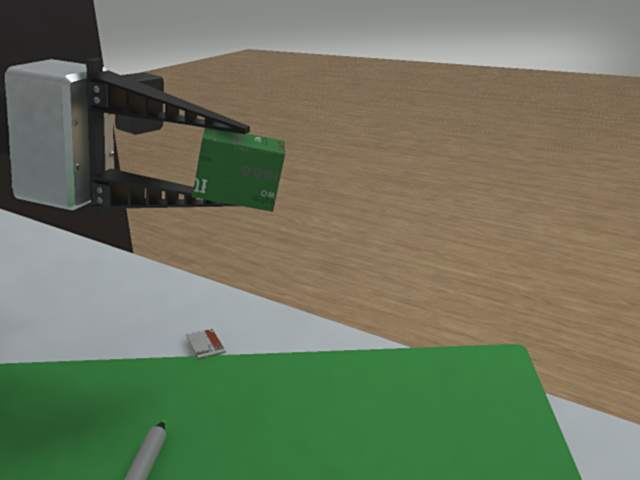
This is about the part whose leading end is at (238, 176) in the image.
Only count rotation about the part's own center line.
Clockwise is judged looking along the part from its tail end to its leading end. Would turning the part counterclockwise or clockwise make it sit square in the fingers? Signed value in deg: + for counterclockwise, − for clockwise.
-8
